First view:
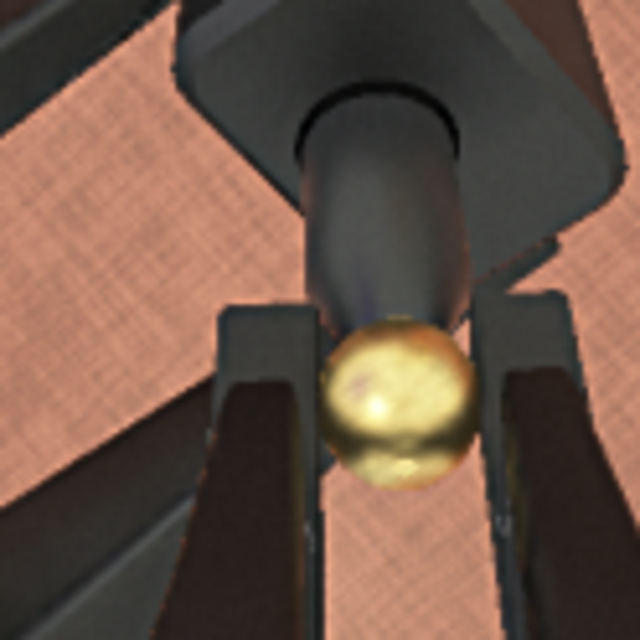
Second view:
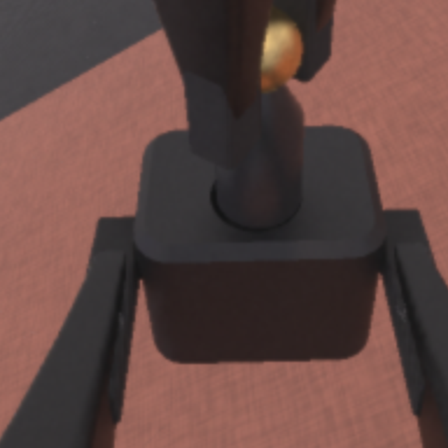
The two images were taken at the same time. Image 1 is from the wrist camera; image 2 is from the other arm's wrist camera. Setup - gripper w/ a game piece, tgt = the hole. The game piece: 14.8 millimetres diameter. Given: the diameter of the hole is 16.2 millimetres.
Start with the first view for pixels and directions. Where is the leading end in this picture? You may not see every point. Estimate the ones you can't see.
(377, 153)

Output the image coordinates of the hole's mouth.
(377, 147)

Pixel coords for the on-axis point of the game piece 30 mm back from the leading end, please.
(397, 376)

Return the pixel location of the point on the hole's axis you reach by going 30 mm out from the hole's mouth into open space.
(397, 369)

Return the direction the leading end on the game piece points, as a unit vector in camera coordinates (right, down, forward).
[-0.04, -0.49, 0.87]

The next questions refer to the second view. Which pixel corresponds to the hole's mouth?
(256, 194)

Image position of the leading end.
(259, 195)

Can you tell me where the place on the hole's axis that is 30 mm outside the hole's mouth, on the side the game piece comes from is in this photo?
(253, 63)

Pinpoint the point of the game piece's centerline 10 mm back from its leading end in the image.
(258, 156)

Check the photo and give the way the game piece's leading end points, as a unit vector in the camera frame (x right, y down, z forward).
[0.03, 0.77, 0.63]

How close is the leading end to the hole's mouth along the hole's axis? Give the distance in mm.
0.2 mm

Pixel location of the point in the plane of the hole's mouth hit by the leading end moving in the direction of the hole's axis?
(259, 195)

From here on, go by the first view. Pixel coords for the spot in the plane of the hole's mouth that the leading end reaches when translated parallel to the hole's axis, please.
(377, 152)

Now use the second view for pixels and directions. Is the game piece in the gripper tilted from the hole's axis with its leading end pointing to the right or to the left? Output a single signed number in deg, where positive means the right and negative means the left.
0

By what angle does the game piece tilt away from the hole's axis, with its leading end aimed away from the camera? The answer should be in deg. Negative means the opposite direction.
0
